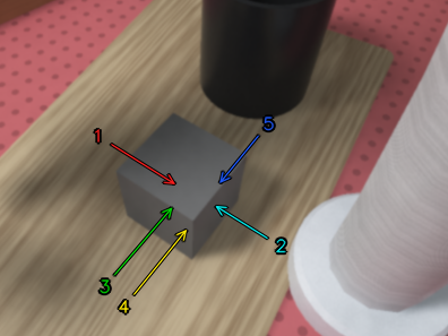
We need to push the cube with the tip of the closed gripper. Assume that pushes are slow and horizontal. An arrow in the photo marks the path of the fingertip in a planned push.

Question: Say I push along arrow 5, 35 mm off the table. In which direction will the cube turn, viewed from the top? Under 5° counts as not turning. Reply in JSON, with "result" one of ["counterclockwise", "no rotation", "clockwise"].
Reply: {"result": "clockwise"}

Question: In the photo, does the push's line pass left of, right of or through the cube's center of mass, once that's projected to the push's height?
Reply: Right of it

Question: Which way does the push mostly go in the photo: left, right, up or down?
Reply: down

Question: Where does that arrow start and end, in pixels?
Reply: From (258, 135) to (220, 181)
